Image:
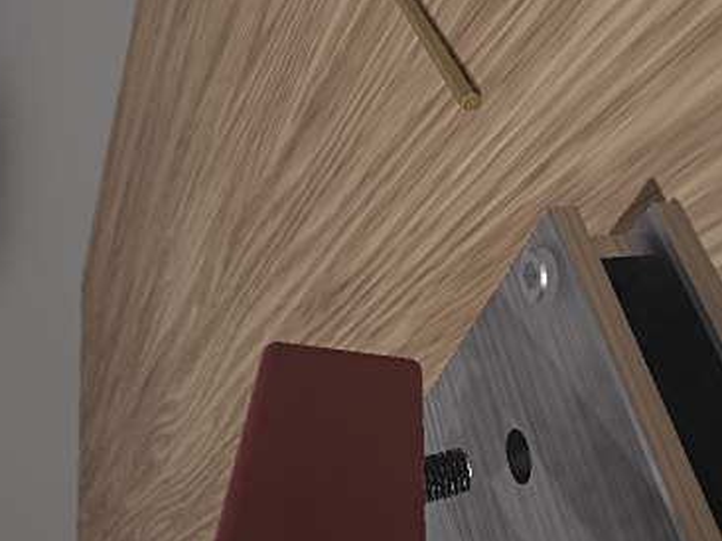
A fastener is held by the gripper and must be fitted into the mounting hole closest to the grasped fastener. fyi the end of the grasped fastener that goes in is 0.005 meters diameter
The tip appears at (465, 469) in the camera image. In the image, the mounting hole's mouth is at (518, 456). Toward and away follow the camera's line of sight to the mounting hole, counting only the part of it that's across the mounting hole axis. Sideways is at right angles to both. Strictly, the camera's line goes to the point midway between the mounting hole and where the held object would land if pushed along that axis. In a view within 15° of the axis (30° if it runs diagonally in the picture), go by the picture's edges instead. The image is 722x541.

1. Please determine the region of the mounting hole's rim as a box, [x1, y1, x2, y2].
[506, 428, 531, 485]
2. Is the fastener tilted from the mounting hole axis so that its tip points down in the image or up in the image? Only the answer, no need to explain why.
up
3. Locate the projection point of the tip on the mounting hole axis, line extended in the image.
(462, 465)
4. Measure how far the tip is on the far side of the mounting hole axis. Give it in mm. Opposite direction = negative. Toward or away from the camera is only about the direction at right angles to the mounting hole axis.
-1
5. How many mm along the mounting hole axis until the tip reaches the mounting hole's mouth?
7 mm
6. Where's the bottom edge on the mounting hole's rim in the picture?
(523, 485)
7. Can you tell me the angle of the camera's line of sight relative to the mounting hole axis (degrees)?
63°
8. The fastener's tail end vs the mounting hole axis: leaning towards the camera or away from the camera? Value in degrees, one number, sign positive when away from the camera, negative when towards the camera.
3
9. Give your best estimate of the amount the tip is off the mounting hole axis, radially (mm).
1 mm
